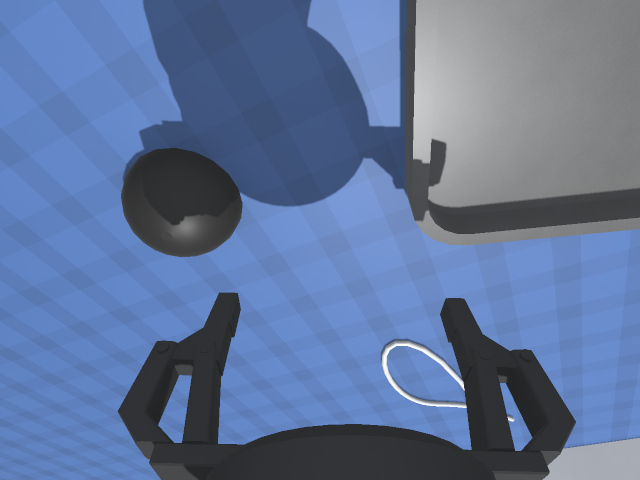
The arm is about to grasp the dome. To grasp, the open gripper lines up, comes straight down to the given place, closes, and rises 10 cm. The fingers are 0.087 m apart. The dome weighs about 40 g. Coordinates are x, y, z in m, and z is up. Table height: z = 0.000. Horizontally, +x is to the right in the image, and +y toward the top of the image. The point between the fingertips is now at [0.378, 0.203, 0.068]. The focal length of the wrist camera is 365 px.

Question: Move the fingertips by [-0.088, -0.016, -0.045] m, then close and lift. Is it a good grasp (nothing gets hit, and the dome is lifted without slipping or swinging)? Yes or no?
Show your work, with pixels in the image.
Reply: Open fingertips: [99, 256] and [256, 260]
Their height above the table: 0.023 m
Way in: clear.
The fingers overlap it by 0.003 m from their tips.
They meet a corner or a slope.
That's too steep for friction to hold.
Answer: No
